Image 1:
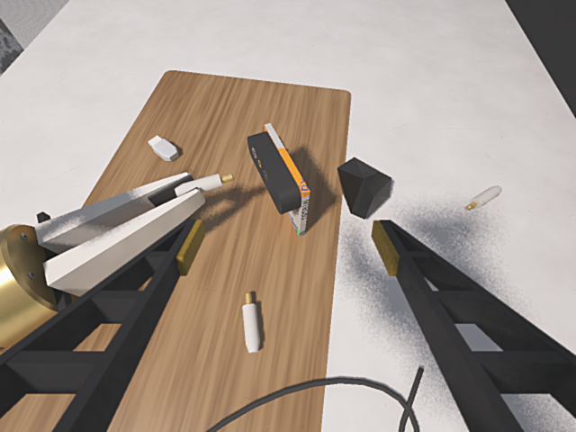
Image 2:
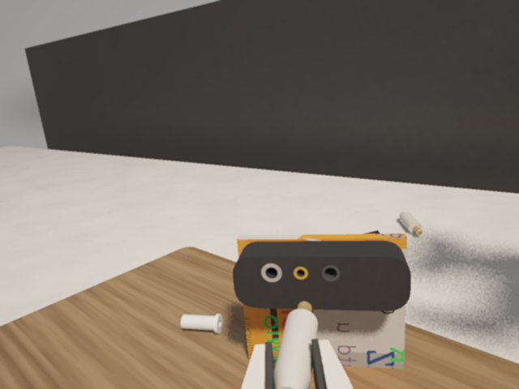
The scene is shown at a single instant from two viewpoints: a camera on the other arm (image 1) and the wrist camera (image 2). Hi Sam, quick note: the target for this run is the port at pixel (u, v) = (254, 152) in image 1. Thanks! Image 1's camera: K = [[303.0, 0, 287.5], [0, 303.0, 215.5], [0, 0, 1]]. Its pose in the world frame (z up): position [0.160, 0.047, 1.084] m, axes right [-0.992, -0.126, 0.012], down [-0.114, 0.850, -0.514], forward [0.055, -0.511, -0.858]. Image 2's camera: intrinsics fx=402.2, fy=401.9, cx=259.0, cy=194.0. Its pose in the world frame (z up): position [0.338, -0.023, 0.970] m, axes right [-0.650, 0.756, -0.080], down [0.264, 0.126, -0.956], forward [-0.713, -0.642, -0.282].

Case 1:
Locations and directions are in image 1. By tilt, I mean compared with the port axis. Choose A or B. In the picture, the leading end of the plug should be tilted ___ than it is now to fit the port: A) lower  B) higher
B
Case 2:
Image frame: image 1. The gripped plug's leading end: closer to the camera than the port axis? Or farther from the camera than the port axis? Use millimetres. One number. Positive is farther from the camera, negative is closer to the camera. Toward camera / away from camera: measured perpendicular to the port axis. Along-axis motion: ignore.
-10.0
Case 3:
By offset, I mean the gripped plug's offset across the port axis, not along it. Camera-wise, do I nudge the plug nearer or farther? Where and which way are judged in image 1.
farther
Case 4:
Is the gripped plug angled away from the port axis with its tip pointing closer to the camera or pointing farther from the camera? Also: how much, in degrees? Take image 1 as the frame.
1° closer
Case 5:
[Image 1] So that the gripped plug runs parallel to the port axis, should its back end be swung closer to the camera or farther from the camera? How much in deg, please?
1° closer
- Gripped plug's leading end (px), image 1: x=233, y=176
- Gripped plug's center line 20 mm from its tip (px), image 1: x=209, y=183
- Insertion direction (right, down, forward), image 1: [0.92, -0.34, 0.22]
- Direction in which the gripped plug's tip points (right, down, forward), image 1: [0.93, -0.31, 0.20]
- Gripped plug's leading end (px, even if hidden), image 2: x=305, y=306
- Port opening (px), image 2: x=271, y=272
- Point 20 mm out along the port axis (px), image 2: x=264, y=295
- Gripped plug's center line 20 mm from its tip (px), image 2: x=299, y=337
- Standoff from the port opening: 25.4 mm
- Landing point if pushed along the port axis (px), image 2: x=308, y=275
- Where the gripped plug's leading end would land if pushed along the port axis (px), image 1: x=261, y=167
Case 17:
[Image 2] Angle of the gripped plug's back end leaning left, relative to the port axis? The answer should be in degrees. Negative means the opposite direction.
2
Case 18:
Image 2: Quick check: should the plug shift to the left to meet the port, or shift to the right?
It should shift to the left.
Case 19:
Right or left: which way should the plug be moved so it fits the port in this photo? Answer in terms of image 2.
left
